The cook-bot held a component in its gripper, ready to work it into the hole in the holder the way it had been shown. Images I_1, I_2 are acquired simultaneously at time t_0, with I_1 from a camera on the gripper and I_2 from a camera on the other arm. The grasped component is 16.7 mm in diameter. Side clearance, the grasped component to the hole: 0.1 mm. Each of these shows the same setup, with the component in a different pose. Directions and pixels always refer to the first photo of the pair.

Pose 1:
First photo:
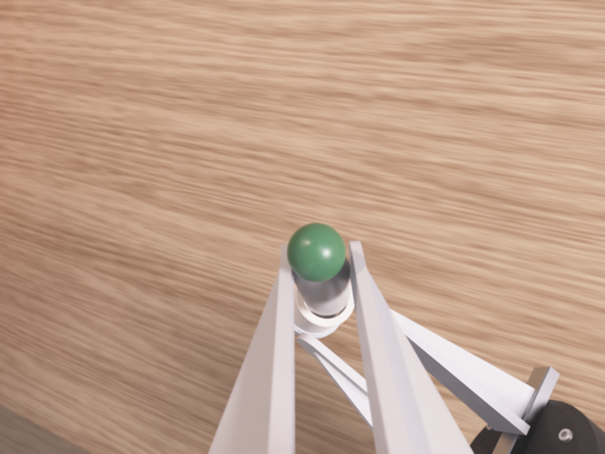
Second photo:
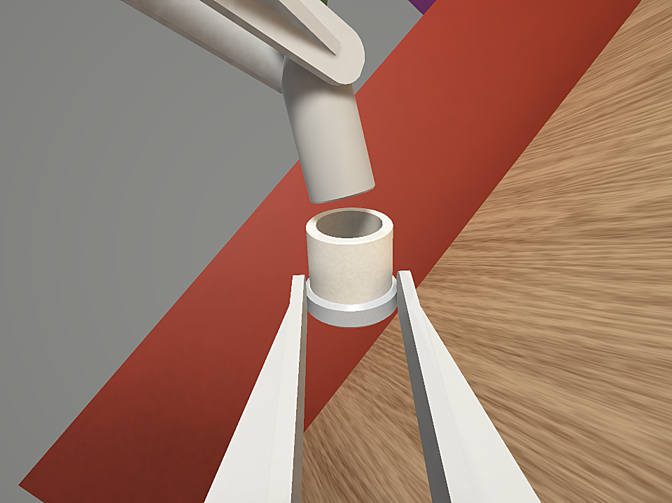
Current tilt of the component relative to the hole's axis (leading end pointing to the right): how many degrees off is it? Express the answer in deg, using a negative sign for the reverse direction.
18

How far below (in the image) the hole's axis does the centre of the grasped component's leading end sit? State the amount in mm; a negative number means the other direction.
0.2

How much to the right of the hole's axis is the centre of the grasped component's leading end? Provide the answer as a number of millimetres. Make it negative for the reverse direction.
-1.8
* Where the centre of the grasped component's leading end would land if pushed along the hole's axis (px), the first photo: (320, 295)
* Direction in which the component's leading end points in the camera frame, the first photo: [0.11, 0.33, 0.94]

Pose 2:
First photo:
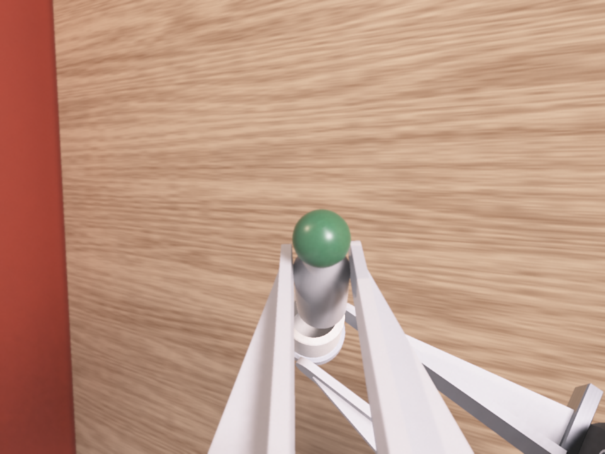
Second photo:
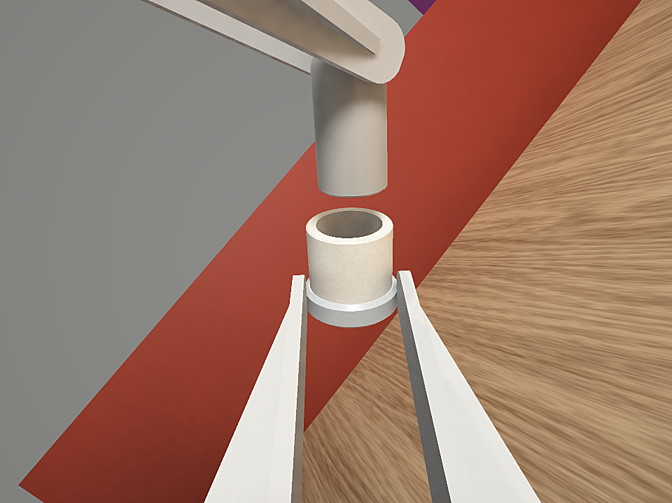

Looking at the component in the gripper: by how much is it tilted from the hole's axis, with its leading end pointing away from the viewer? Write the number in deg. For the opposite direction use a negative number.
-1

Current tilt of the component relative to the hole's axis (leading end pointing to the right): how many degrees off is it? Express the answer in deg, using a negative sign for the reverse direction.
2

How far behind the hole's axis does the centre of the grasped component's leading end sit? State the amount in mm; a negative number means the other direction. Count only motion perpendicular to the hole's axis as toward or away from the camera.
-0.1

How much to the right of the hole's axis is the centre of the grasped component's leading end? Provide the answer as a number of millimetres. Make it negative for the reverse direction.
2.4
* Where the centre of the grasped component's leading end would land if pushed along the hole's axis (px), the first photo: (320, 315)
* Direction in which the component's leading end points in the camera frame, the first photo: [0.04, 0.50, 0.87]

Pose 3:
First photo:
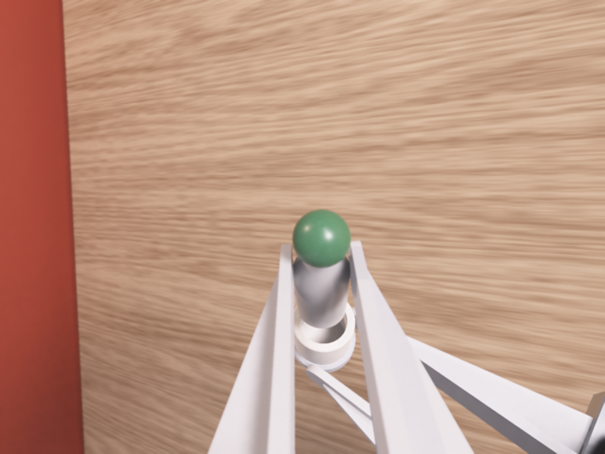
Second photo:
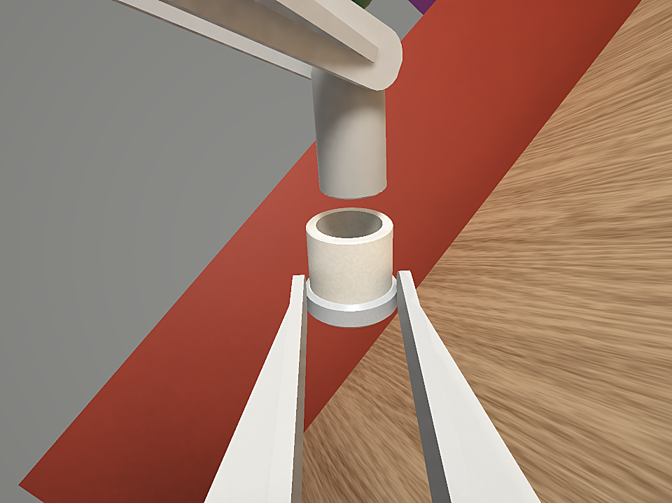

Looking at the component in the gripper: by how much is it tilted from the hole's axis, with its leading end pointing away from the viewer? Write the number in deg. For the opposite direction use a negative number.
1

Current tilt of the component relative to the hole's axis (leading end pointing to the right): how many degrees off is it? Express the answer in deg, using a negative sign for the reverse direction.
1

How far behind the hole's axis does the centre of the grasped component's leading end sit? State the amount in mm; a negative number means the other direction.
2.1

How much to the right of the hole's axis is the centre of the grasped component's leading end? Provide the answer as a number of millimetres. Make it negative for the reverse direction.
-0.9
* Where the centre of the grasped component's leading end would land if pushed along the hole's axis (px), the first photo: (321, 314)
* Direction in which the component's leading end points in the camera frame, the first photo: [0.04, 0.50, 0.87]

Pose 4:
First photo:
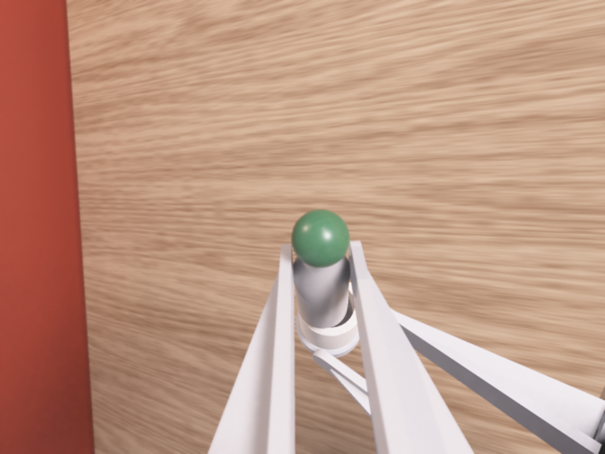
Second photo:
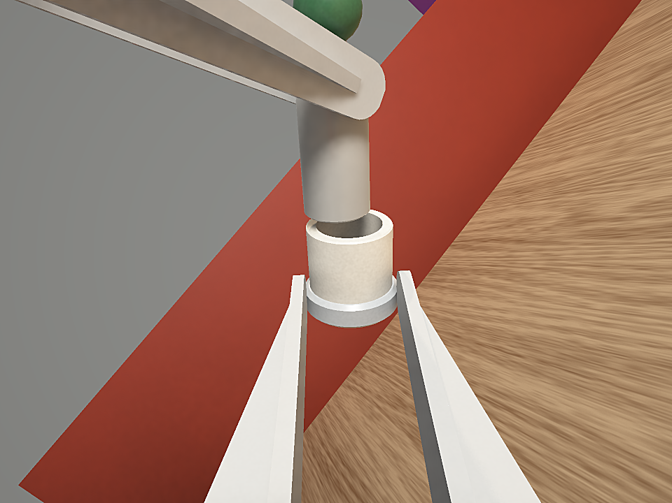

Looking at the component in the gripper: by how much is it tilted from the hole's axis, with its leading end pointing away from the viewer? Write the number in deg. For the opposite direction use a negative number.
0

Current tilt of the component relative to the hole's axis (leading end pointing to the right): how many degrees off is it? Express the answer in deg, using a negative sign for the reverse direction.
1

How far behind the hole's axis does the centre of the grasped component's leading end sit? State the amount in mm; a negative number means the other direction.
-1.7

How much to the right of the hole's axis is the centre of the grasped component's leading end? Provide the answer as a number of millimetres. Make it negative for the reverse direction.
-2.6
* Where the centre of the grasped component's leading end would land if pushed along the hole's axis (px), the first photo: (322, 308)
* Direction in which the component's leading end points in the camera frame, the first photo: [0.05, 0.50, 0.86]

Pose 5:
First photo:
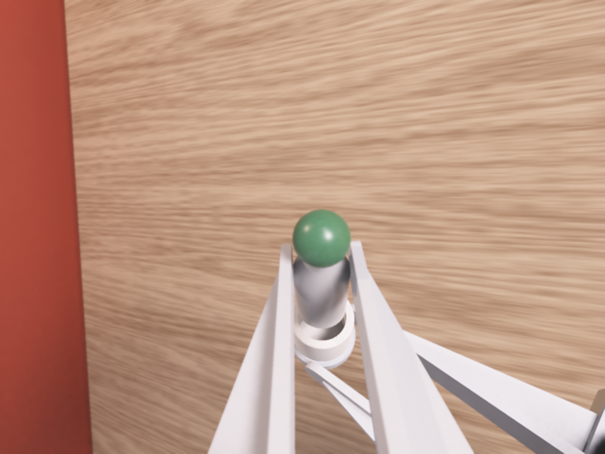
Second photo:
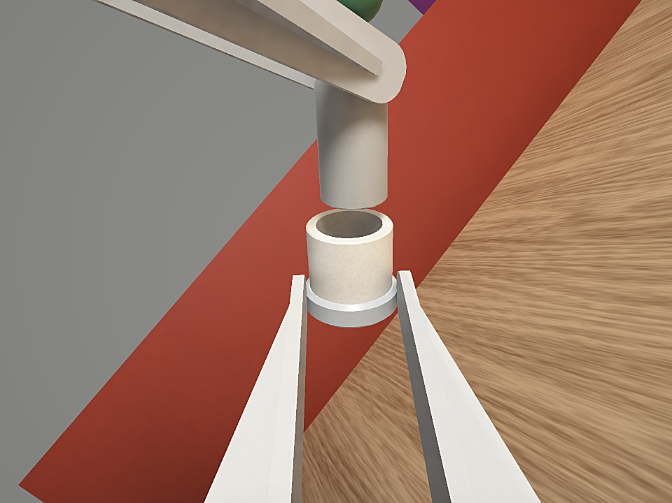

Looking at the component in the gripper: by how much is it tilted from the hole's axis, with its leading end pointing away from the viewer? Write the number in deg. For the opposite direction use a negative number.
0

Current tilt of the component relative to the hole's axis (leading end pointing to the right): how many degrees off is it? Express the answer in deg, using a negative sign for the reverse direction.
0

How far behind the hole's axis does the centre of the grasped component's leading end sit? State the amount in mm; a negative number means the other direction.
1.8

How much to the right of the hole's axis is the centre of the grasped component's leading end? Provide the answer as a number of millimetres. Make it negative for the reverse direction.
-0.2
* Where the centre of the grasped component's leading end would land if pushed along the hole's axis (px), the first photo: (321, 311)
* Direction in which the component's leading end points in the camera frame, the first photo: [0.04, 0.50, 0.87]

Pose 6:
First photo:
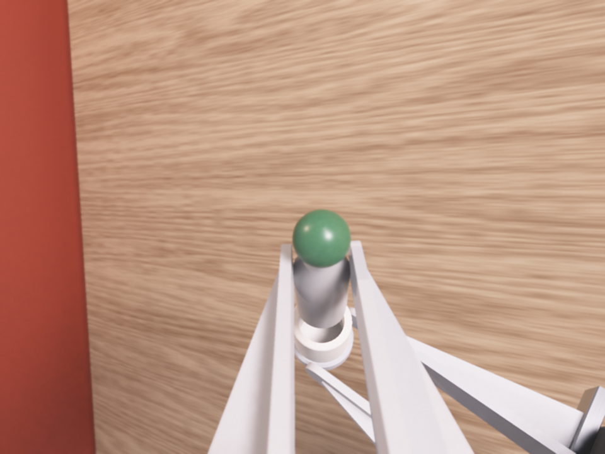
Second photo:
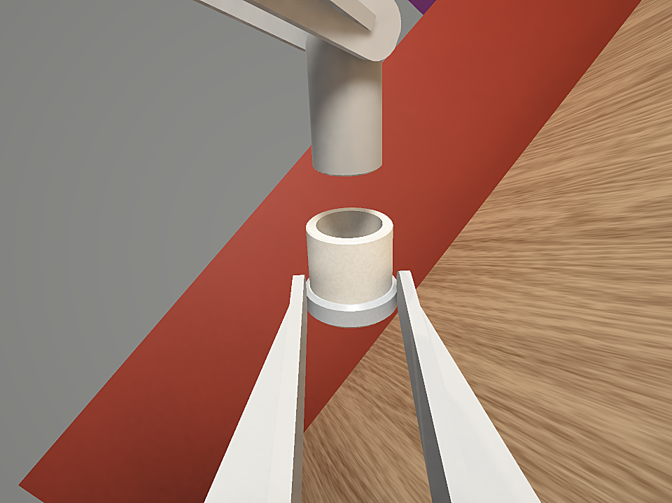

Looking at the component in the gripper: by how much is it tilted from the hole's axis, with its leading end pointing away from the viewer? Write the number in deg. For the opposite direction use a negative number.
0

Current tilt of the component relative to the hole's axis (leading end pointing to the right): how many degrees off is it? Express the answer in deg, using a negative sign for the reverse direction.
0

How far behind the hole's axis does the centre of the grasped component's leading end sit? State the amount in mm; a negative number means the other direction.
0.0

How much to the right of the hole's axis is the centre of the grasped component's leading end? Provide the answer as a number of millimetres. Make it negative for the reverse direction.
0.0
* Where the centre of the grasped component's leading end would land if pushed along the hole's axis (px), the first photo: (321, 320)
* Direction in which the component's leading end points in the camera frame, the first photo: [0.04, 0.50, 0.87]
